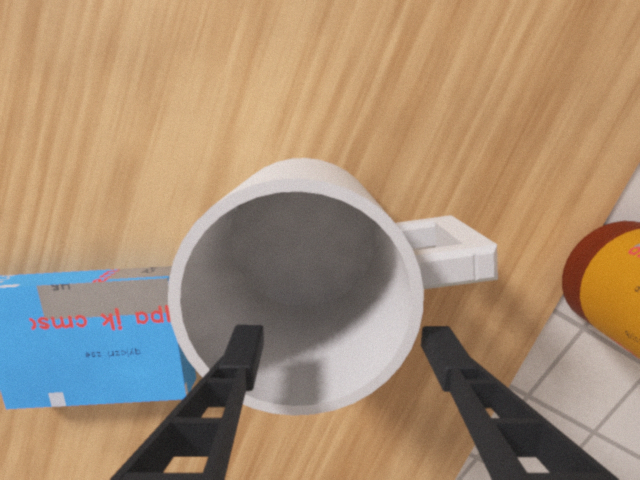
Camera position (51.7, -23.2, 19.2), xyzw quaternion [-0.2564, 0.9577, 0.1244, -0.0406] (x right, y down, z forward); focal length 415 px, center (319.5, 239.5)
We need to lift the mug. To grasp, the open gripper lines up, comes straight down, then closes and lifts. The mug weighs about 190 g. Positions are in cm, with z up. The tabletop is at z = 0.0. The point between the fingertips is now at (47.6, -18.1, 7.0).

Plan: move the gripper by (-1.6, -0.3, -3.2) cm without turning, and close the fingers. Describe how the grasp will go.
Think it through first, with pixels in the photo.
Open fingertips: (311, 308) and (438, 309)
Their height above the table: 3.8 cm
Way in: clear.
The fingers overlap it by 4.1 cm from their tips.
Width at the pads: 0.7 cm
Once gripped, the pads press on it about 5° from head-on.
Weight: about 190 g
Center of mass: (316, 256), 3.1 cm horizontally from the middle of where it's gripped
The pads can hold that.
Answer: It's held firmly, and lifts cleanly.

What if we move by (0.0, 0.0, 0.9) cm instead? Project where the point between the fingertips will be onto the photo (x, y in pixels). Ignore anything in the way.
(344, 349)

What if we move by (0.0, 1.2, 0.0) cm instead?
(324, 364)

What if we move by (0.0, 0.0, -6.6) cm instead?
(333, 269)

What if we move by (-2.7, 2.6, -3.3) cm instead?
(361, 374)

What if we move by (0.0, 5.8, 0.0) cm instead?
(258, 465)

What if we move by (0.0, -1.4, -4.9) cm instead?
(351, 255)

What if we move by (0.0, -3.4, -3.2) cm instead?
(383, 224)

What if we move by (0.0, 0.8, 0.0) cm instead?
(330, 353)
